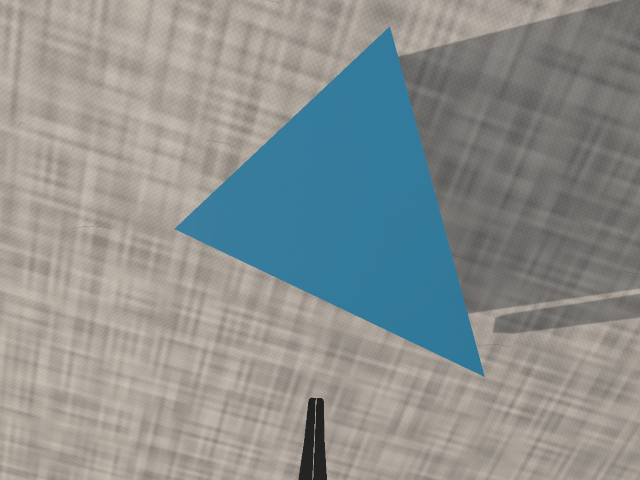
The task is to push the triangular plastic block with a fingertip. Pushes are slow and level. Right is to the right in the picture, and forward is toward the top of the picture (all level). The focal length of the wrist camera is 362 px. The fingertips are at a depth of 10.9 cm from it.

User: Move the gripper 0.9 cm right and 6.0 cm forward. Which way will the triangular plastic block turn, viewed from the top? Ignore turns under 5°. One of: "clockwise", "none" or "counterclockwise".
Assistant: none

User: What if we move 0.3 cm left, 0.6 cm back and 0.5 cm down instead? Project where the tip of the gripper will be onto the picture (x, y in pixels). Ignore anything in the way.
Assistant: (307, 410)

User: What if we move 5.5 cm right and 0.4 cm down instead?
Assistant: (494, 400)
